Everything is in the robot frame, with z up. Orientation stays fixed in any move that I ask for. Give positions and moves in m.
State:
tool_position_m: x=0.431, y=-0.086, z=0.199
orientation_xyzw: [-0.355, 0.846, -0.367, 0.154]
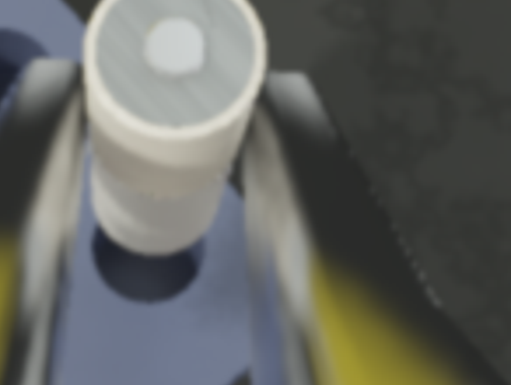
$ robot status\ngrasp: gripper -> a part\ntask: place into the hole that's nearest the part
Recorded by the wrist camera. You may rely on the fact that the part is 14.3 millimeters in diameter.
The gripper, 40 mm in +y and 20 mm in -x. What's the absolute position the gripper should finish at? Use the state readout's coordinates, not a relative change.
x=0.411, y=-0.046, z=0.199
